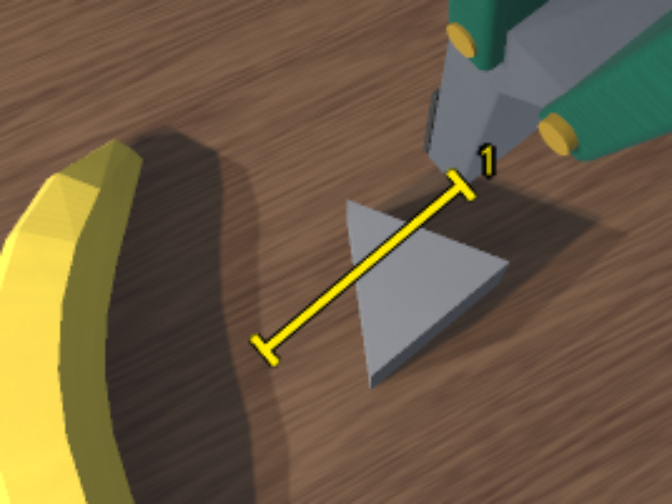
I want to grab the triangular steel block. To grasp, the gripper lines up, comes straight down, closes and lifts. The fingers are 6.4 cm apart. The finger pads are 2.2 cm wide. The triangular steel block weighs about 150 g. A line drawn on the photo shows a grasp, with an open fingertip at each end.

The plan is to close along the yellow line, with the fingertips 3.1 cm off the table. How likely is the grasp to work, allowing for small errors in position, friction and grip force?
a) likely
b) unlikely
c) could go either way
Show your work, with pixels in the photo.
Open fingertips: [264, 350] and [461, 184]
Way in: clear.
Between the pads: nothing. They close 0.9 cm short of it.
Answer: b
